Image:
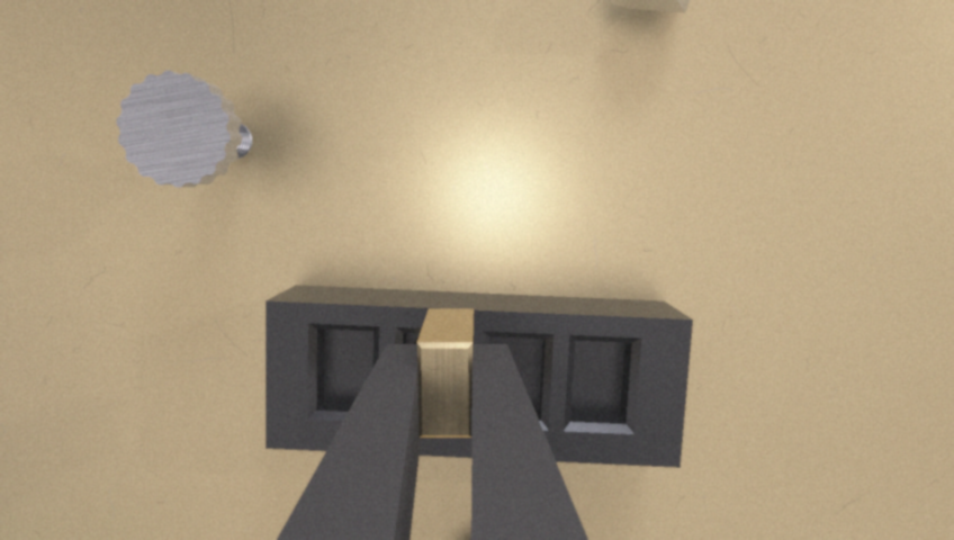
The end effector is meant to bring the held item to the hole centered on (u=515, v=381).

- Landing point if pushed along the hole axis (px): (458, 314)

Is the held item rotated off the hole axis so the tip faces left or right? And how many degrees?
Left, 1°
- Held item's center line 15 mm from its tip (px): (448, 367)

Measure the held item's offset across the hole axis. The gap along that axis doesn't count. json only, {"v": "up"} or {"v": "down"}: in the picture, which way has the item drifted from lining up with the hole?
{"v": "up"}

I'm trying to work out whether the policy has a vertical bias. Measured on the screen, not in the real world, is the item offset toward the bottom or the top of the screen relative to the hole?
Top
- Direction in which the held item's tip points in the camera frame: [0.00, -0.16, 0.99]
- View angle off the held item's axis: 16°
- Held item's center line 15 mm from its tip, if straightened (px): (447, 365)
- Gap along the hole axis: 37 mm

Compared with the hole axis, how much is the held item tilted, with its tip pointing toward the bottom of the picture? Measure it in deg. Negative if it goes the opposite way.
-2
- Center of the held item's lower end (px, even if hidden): (451, 346)
